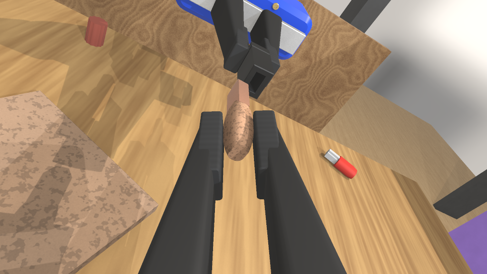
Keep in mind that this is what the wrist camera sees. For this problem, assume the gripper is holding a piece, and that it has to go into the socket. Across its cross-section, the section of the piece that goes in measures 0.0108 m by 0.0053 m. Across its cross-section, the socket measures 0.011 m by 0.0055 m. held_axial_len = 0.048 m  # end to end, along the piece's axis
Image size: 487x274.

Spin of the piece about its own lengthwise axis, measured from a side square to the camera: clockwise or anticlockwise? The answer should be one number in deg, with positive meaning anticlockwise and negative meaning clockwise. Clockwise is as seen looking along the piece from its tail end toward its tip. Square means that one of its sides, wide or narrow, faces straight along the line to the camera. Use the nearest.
-32

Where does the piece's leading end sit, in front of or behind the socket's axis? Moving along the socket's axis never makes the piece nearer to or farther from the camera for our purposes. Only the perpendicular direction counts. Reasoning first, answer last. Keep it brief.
Tip at (237, 83), socket at (255, 83)
Gap along the axis ≈ 3.0 mm
Pushed straight in, it lands at (237, 80)
Its miss has a component of 3.8 px toward the viewer
Scale that way ≈ 1.73 px/mm
Offset = 3.8 / 1.73 = 2.2 mm
So: in front

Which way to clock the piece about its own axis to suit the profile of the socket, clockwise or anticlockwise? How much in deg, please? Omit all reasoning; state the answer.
anticlockwise, 3°

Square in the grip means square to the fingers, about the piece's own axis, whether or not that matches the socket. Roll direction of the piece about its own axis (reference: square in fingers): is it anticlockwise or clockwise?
clockwise

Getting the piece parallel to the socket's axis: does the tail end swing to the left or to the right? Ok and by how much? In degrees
0°

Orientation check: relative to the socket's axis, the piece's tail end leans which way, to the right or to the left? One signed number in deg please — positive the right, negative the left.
0
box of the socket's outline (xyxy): [245, 72, 265, 93]
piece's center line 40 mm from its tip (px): (238, 139)
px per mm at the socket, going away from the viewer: 1.7
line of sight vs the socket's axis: 32°
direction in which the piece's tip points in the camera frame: [-0.02, -0.68, 0.74]
